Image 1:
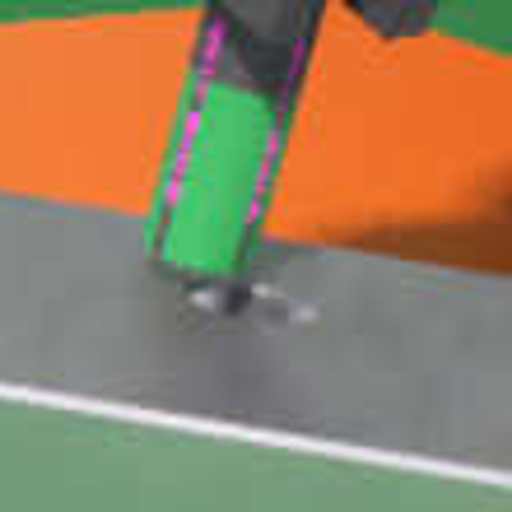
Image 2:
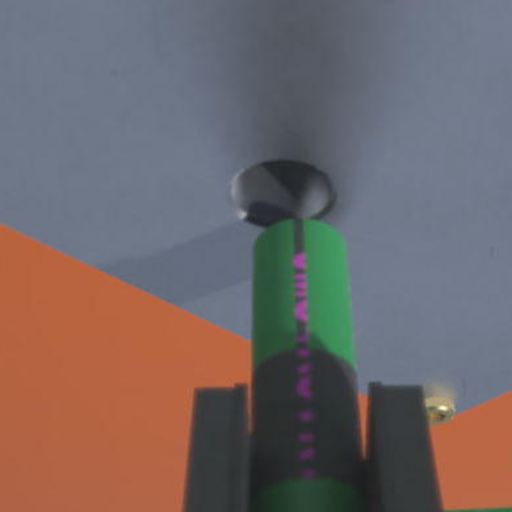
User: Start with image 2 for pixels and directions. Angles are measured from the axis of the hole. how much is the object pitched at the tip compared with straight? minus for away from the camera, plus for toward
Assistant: -7°
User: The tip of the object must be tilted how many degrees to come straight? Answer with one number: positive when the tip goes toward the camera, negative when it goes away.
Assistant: +7°
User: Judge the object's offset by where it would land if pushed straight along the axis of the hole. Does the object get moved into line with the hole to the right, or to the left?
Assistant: left
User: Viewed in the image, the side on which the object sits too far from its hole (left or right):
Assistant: Right
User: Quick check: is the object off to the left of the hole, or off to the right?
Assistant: It's off to the right.
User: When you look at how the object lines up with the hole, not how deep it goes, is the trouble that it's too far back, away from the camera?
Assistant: Yes
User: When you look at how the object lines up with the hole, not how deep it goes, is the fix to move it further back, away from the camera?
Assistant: No
